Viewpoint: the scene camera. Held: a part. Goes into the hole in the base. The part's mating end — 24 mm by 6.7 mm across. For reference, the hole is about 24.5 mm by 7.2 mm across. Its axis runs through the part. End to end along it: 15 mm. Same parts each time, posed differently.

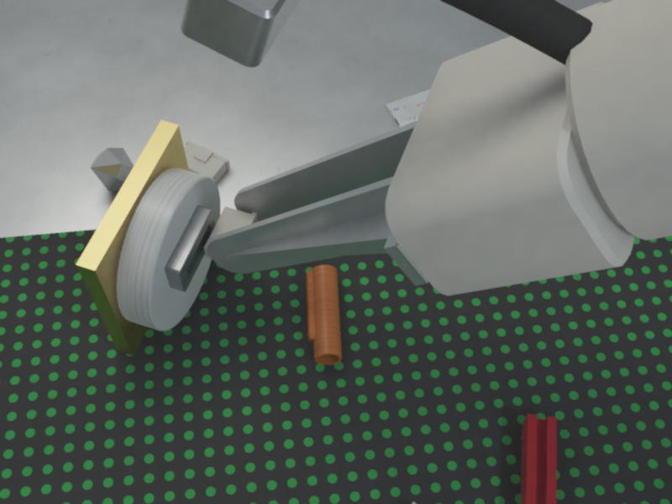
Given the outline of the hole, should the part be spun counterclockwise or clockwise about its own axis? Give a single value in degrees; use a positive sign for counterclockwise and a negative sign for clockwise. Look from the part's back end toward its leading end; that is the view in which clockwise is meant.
3

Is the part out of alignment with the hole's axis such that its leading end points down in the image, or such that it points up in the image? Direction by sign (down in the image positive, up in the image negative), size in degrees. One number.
0

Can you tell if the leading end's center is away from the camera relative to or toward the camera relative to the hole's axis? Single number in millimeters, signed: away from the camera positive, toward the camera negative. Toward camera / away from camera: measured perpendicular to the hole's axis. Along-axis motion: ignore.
9.8

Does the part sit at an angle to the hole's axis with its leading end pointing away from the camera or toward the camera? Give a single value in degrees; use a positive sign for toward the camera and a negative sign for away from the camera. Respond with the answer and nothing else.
0

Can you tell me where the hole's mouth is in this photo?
[199, 250]

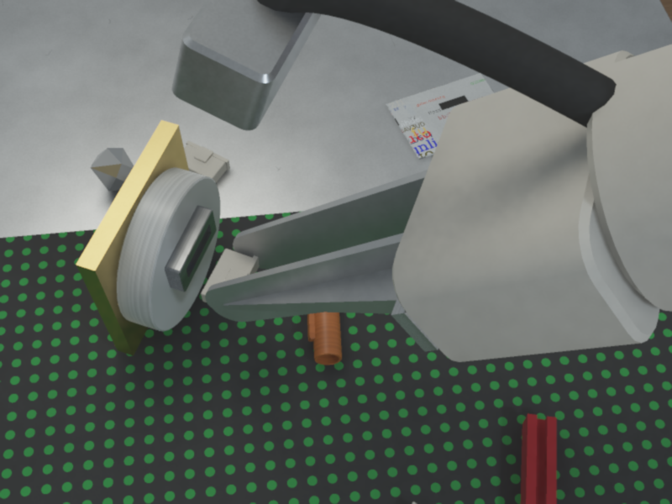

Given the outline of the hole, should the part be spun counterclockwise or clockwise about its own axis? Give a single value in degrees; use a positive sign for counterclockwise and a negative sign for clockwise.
0

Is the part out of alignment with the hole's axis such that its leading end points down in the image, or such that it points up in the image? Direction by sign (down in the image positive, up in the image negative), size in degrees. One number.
-2

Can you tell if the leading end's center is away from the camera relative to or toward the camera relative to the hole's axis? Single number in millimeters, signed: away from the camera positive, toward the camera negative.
-4.3

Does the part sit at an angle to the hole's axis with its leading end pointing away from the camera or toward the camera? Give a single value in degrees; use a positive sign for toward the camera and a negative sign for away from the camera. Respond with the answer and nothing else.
-1

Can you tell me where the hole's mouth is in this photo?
[199, 250]

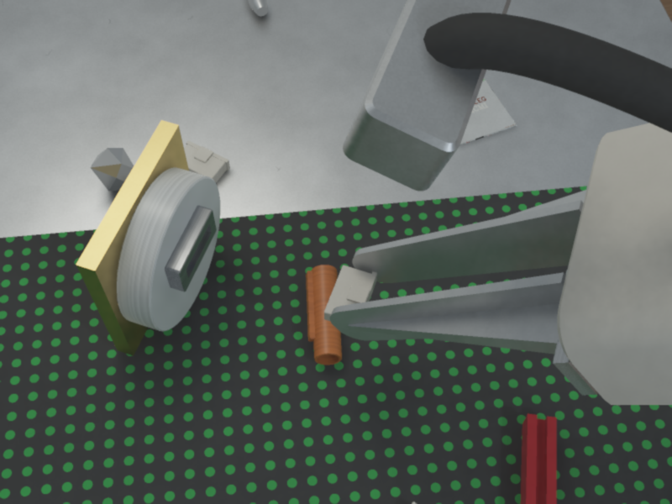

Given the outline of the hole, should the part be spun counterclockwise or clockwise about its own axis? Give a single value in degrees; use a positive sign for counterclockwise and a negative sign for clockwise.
0

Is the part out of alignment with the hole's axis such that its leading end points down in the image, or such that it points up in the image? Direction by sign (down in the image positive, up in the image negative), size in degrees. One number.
0

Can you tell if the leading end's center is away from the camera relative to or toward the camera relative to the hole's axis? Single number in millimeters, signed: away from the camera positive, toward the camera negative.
0.0

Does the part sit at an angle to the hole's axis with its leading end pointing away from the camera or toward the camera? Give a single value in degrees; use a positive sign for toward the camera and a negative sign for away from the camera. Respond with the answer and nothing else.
0

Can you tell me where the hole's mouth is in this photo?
[199, 250]

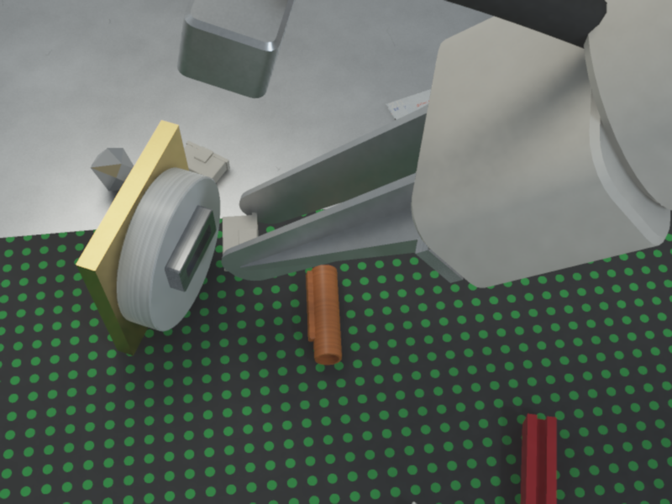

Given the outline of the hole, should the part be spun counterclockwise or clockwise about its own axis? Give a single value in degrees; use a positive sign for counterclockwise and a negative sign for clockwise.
0

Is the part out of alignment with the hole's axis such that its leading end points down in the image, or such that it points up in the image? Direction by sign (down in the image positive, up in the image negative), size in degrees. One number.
21

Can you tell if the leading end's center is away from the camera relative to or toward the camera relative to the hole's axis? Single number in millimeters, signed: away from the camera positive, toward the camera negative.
0.5

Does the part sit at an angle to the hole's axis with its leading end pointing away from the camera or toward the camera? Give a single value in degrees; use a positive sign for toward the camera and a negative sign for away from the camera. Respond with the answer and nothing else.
12

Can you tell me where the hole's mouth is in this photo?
[199, 250]

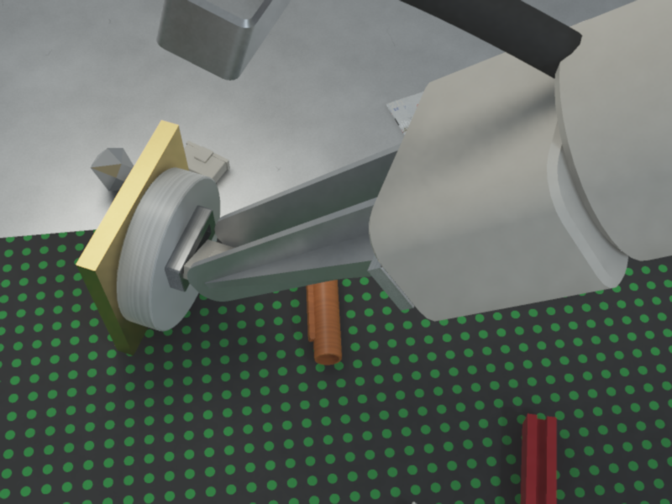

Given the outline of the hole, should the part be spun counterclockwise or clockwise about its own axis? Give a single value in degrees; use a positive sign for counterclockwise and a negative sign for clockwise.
28

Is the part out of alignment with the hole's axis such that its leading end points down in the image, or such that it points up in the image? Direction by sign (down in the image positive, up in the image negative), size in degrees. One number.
0

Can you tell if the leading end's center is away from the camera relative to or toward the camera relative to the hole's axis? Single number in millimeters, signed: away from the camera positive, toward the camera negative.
-2.0

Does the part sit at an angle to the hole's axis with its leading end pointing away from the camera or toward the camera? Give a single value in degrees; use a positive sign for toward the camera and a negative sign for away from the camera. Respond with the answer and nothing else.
0

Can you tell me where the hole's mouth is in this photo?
[199, 250]

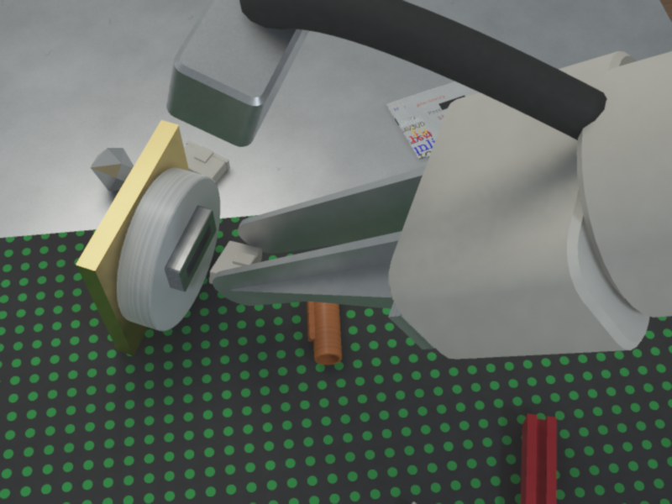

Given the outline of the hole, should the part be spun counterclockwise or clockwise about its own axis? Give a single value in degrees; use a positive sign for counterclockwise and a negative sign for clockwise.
23

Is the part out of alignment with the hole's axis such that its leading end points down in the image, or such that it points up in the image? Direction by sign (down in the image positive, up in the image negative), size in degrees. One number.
3

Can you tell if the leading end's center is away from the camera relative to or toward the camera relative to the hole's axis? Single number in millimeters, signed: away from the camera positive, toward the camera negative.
1.8

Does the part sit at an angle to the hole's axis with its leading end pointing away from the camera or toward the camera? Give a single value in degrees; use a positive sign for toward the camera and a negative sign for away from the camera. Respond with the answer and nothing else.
2

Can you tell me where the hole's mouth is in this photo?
[199, 250]

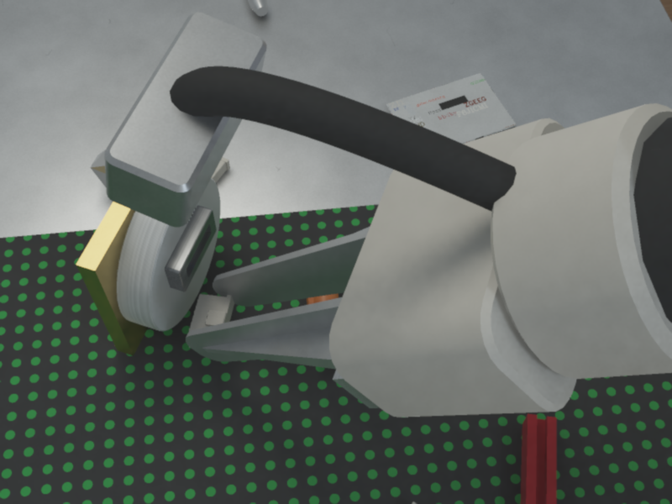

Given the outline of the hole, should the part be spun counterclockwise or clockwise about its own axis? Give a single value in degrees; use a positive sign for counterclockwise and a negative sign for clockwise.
0

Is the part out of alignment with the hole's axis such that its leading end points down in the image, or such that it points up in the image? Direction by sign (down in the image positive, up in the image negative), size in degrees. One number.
11

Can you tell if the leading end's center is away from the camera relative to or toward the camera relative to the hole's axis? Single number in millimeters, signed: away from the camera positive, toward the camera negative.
17.0

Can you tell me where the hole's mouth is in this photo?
[199, 250]

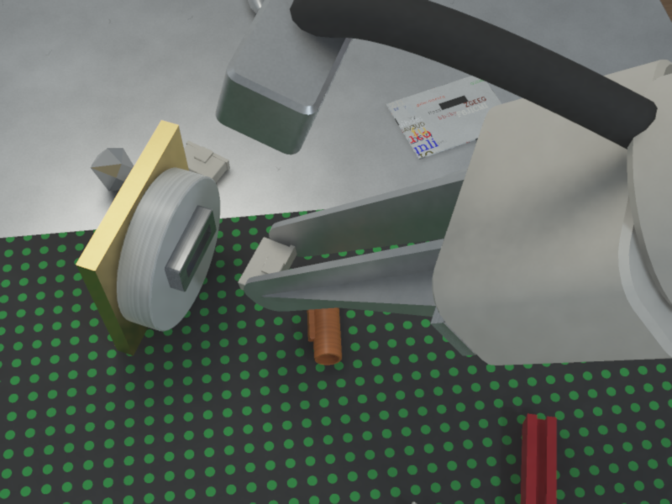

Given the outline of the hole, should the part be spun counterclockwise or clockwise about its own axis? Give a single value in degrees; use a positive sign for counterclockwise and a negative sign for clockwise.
-5

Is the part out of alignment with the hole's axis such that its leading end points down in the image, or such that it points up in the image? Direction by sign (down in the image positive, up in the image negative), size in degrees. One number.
-4

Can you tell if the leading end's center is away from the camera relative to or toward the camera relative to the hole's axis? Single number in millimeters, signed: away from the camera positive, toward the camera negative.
5.7

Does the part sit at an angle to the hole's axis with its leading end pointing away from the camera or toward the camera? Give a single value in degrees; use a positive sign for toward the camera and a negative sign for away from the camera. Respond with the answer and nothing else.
-6

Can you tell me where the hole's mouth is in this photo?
[199, 250]
